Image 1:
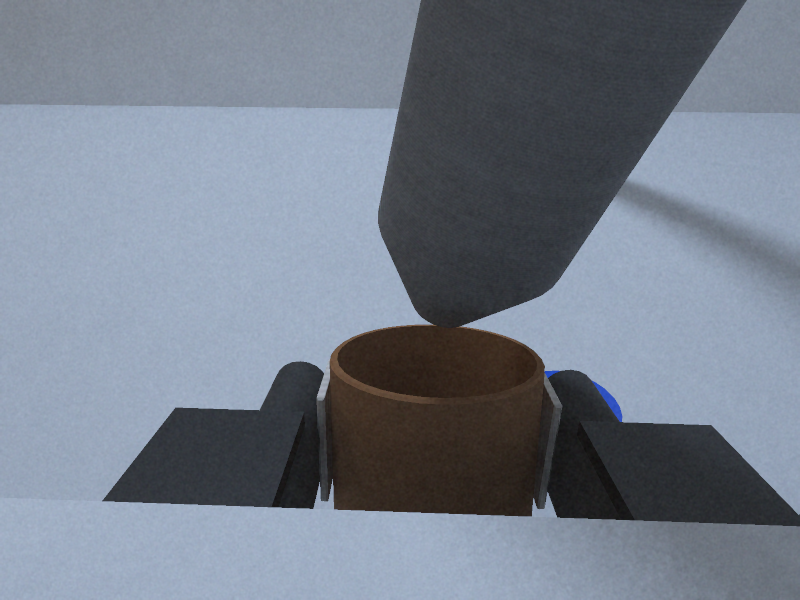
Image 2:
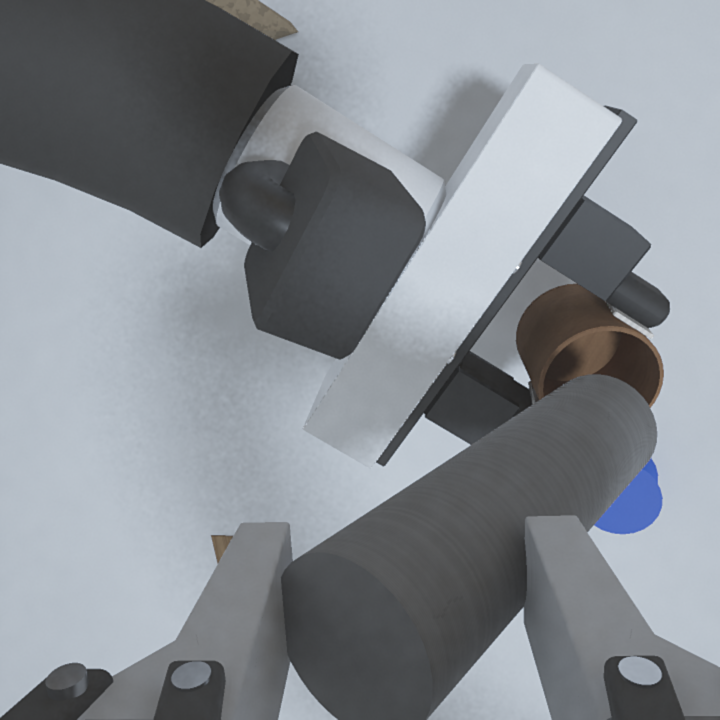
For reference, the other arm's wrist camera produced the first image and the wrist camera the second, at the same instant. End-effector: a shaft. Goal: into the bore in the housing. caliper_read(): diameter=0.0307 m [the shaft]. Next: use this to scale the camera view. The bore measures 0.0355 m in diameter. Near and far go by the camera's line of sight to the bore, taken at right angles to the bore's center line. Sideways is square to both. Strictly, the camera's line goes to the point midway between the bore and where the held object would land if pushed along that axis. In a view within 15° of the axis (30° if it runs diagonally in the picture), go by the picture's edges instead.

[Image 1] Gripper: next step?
Tilt the shaft's back end 13 degrees to the left and 35 degrees away from the viewer, pivoting on its tip. Move the shaft 5 mm toward the viewer. Then guide it straight in.
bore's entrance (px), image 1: (435, 354)
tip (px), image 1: (443, 300)
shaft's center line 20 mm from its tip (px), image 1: (476, 221)
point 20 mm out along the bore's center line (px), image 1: (438, 244)
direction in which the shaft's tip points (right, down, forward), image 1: [-0.18, 0.62, 0.77]
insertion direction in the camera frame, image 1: [-0.01, 0.97, 0.25]
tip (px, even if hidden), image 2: (620, 409)
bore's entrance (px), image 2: (601, 383)
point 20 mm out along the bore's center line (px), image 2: (622, 416)
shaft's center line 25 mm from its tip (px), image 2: (591, 434)
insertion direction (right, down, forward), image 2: [0.01, -0.44, 0.90]
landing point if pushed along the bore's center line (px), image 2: (611, 395)
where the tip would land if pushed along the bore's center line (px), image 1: (441, 345)
